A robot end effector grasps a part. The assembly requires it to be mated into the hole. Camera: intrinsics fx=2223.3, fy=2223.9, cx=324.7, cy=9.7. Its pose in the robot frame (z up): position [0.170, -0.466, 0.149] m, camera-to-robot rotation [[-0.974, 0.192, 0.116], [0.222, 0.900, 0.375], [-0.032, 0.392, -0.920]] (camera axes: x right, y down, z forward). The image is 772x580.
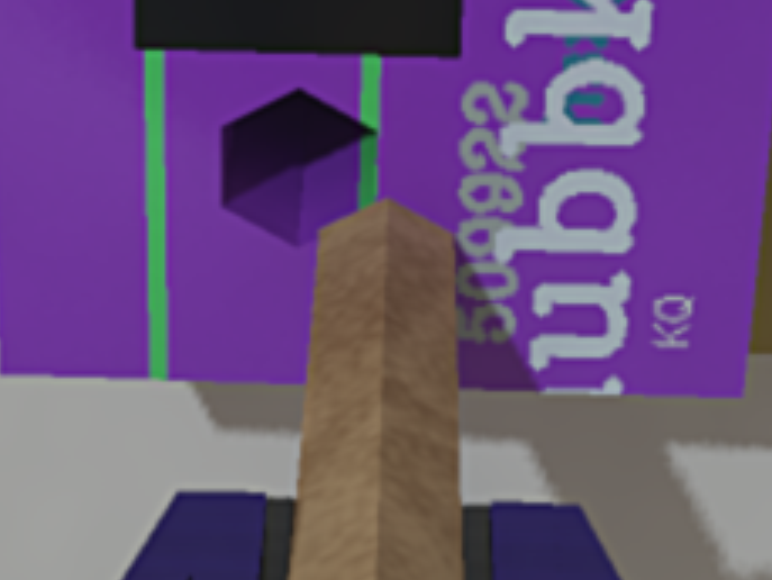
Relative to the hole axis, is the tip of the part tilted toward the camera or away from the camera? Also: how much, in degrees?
0°
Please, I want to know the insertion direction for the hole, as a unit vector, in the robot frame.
[0.00, 0.00, -1.00]
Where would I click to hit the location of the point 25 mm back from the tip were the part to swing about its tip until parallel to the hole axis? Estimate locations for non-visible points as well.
(381, 510)
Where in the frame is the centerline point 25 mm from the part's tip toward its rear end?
(378, 510)
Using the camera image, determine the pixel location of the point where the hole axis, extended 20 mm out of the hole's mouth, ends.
(281, 345)
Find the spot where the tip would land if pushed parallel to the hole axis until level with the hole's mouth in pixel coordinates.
(385, 264)
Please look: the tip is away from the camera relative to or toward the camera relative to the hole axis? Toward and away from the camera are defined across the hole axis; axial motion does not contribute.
away
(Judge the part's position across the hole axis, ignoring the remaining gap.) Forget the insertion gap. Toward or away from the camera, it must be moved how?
Toward the camera
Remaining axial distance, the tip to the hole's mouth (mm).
0.2 mm
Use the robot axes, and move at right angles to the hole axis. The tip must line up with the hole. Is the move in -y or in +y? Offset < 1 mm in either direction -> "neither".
-y
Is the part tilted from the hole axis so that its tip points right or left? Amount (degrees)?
0°
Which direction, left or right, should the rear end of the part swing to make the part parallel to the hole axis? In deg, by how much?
0°
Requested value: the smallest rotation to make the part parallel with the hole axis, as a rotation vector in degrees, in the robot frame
[0, 0, 0]
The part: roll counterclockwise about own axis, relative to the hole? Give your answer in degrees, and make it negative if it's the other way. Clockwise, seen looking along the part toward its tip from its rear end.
0
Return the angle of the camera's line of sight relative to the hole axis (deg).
27°
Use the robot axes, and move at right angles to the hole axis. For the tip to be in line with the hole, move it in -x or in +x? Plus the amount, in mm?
+x, 3.7 mm
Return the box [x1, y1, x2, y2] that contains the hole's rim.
[220, 92, 377, 243]
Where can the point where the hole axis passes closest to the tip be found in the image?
(298, 170)
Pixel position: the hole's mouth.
(298, 169)
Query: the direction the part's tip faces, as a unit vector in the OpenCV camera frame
[0.04, -0.39, 0.92]
